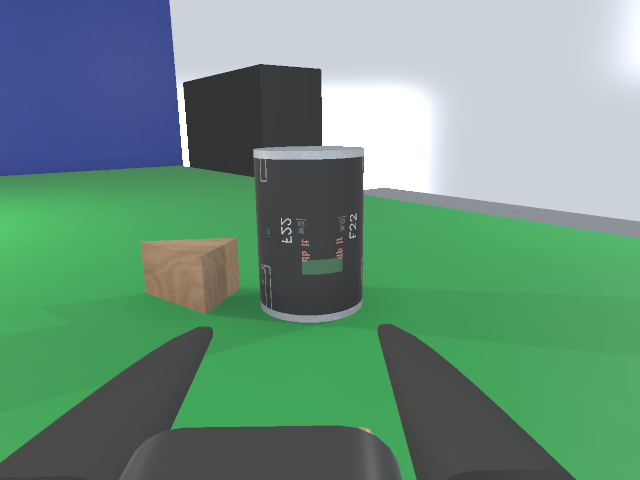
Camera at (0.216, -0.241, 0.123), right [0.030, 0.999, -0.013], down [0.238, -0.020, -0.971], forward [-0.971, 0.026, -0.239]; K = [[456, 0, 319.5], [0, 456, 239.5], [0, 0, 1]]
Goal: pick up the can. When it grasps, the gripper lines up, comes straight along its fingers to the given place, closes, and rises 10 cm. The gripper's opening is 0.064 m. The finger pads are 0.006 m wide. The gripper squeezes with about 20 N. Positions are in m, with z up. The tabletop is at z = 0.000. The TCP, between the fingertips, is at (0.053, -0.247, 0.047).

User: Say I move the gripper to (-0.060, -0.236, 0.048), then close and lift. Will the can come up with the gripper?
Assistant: No.
